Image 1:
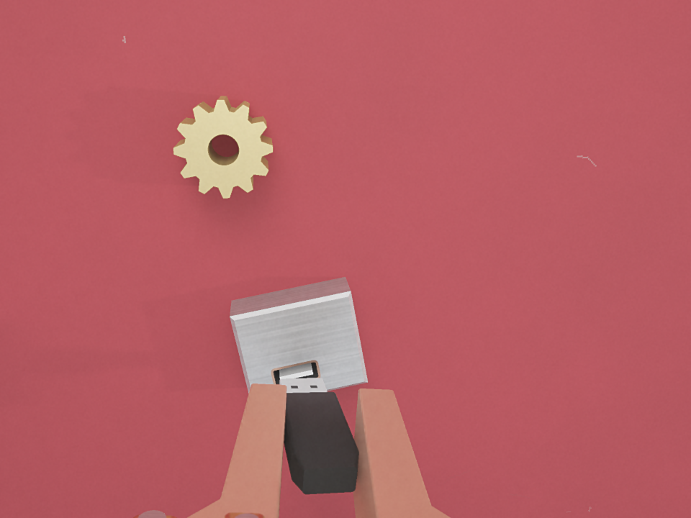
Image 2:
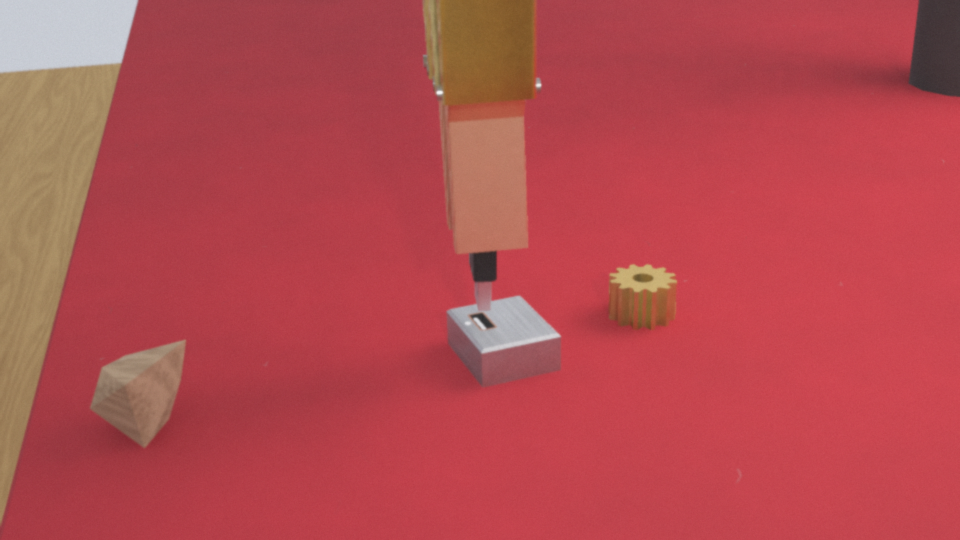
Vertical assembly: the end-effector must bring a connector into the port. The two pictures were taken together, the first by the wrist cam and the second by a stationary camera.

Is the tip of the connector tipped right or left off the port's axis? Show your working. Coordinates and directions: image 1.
Tip at (300, 385)
30 mm back along its center line: (317, 440)
If it were straight, that would be at (307, 442)
The difference has a component of 10.2 px right
At about 4.21 px/mm, that's 10.2 / 4.21 = 2.4 mm
Its back end leans asin(2.4 / 30) = 5° that way, so its tip points left
So: left
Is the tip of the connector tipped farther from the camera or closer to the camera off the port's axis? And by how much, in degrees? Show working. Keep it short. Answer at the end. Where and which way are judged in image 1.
If it were straight, the connector would be seen about 27° from end-on
It's seen about 27° from end-on
Its back end leans 27 - 27 = 0°
So: 0°
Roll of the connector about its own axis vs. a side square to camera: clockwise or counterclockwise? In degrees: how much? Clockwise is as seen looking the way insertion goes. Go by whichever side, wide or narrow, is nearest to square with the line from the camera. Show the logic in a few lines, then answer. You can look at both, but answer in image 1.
Across its tip, its midline runs from (279, 385) to (322, 384)
Square to the camera, that would run from (280, 392) to (321, 378)
So it's rolled about 19° clockwise
So: clockwise, 19°
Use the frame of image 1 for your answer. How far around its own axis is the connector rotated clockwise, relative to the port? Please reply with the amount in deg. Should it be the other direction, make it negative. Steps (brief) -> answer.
Across its tip, its midline runs from (279, 385) to (322, 384)
Matched to the port, that would run from (279, 390) to (321, 380)
So it's rolled about 15° clockwise
So: 15
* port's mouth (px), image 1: (295, 374)
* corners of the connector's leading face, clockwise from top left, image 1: (279, 378), (322, 377), (321, 392), (279, 393)
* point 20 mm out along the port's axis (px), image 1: (299, 407)
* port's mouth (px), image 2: (482, 321)
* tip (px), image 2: (482, 302)
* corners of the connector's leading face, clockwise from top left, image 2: (474, 294), (486, 293), (491, 310), (478, 311)
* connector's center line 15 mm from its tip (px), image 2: (482, 264)
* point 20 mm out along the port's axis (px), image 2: (480, 269)
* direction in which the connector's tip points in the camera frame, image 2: [0.00, 0.88, 0.48]
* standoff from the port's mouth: 7.7 mm
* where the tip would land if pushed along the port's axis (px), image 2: (483, 322)
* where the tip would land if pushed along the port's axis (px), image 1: (299, 373)
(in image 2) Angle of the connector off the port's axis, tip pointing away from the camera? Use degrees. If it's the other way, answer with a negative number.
4
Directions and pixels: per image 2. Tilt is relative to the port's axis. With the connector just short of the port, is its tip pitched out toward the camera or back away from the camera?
Back away from the camera
